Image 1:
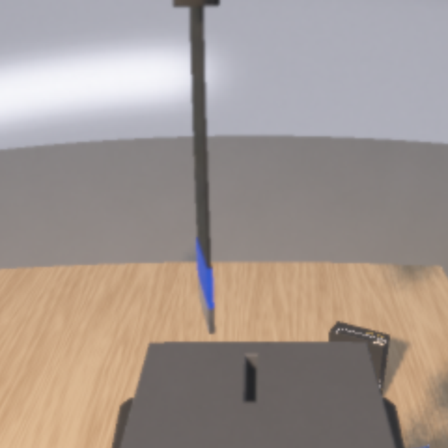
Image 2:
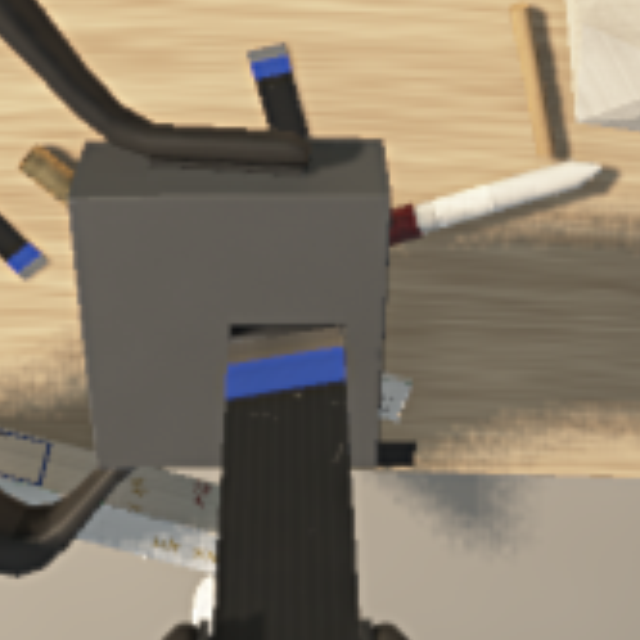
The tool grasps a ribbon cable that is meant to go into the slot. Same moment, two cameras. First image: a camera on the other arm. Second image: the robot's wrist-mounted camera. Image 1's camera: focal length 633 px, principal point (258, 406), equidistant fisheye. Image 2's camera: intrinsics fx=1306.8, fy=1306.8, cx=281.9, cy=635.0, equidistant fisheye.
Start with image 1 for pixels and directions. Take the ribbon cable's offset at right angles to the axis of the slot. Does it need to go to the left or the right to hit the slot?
right
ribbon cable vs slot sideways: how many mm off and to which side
6.6 mm, left
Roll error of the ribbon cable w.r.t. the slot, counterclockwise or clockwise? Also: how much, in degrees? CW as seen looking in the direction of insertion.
counterclockwise, 11°
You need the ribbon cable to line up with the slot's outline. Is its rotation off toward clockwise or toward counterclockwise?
It's off toward counterclockwise.
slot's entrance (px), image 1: (251, 376)
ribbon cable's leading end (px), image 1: (206, 313)
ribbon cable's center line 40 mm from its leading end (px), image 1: (196, 38)
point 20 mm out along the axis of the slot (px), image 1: (250, 260)
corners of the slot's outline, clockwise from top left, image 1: (246, 354), (256, 354), (256, 400), (244, 400)
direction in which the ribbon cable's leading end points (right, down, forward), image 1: [0.00, 0.81, 0.59]
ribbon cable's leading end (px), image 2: (285, 338)
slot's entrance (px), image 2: (288, 333)
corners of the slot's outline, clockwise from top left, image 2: (231, 326), (344, 326), (344, 339), (231, 339)
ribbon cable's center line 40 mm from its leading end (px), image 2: (285, 598)
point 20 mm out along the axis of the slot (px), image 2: (288, 434)
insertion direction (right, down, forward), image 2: [0.00, -0.72, 0.70]
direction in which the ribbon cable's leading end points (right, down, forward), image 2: [0.00, -0.72, 0.70]
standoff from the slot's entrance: 1.15 cm
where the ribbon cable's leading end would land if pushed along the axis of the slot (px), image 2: (285, 284)
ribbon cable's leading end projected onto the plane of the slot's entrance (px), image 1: (209, 377)
